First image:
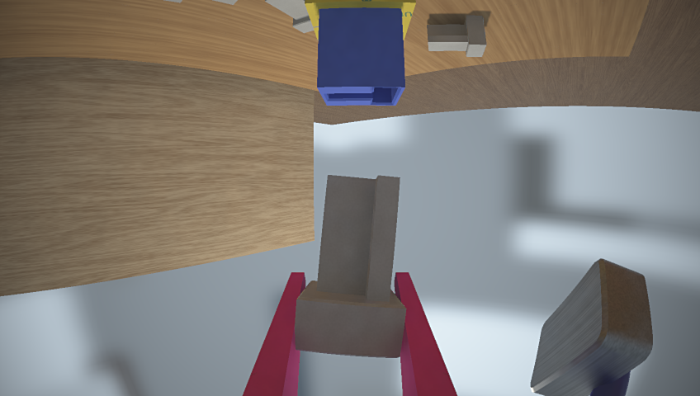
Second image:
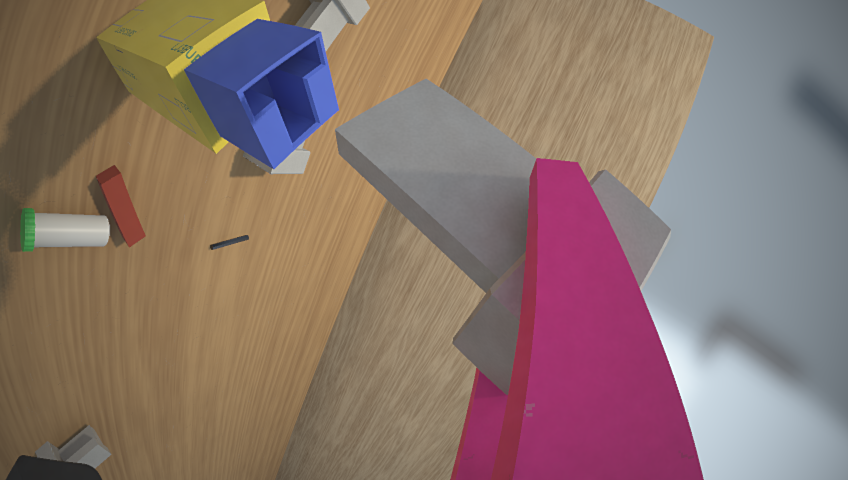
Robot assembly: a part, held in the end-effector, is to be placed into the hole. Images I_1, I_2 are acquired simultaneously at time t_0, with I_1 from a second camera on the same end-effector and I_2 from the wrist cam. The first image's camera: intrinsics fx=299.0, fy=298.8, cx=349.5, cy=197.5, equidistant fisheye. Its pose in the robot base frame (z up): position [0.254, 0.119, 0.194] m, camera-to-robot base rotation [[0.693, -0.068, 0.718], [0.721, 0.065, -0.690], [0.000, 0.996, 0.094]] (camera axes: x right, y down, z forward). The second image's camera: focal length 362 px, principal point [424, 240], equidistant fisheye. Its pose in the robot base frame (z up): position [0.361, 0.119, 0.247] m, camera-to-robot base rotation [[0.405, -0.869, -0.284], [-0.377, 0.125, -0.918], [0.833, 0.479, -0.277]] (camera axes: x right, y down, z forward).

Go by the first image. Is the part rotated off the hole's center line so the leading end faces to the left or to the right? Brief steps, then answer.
Leading end at [361, 180]
50 mm back along its center line: [351, 293]
If it were straight, that would be at [360, 286]
The difference has a component of 9.3 px to the left
At about 2.2 px/mm, that's 9.3 / 2.2 = 4.2 mm
Its back end leans asin(4.2 / 50) = 5° that way, so its leading end points to the right
Answer: Right
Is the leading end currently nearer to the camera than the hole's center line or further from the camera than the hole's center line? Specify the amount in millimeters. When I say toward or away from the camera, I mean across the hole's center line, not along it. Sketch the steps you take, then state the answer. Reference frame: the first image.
The first image: leading end at [361, 180], hole at [361, 97]
The second image: leading end at [383, 140], hole at [295, 101]
Let g be the gap along the axis, d the offset away from the first image's camera, and s the offset to the right in the first image
s ≈ 0.1 mm
In the first image it looks 36.4 mm out along the axis: 0.97 g + 0.24 d = 36.4
In the second image it looks 0.0 mm across the axis (down is positive): -0.81 d - 0.59 s = 0.0
Solving: g = 37.5 mm, d = -0.1 mm
Answer: 0.1 mm nearer
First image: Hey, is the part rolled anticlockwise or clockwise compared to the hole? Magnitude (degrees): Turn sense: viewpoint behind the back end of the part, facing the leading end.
2 degrees clockwise
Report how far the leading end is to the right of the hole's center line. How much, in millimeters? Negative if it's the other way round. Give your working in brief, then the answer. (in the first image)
Leading end at [361, 180], hole at [361, 97]
Gap along the axis ≈ 37.5 mm
Pushed straight in, it lands at [361, 97]
Its miss has a component of 0.2 px to the right
Scale that way ≈ 2.23 px/mm
Offset = 0.2 / 2.23 = 0.1 mm
Answer: 0.1
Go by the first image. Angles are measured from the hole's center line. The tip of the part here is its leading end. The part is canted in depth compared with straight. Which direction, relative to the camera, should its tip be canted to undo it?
Toward the camera
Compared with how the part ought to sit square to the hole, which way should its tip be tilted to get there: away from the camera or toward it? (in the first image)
Toward it
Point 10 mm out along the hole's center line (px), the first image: [361, 118]
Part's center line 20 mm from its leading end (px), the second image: [434, 184]
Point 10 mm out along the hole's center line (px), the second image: [315, 110]
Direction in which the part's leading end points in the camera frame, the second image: [-0.70, -0.66, 0.28]
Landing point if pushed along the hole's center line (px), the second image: [294, 101]
